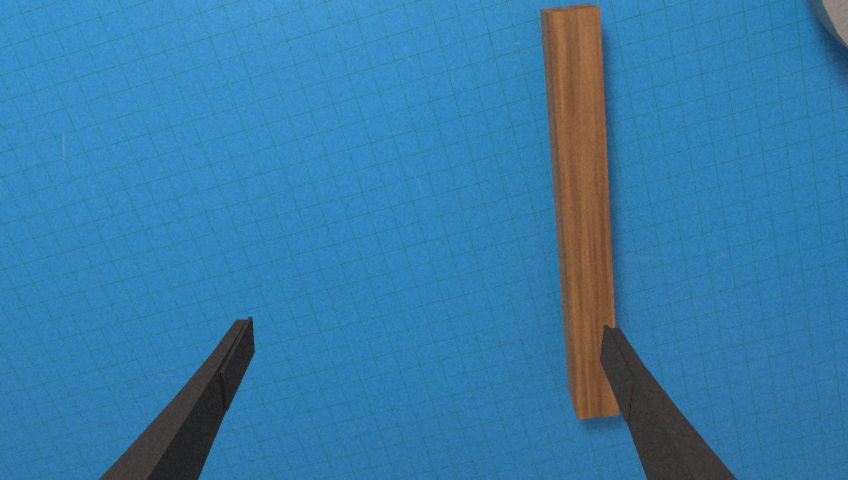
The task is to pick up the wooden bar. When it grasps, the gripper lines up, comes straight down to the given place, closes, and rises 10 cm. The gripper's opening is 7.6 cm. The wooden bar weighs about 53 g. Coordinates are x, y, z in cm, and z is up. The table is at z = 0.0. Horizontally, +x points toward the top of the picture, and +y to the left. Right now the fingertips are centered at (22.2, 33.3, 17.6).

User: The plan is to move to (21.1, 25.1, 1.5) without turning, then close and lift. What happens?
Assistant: It's held firmly, and lifts cleanly.
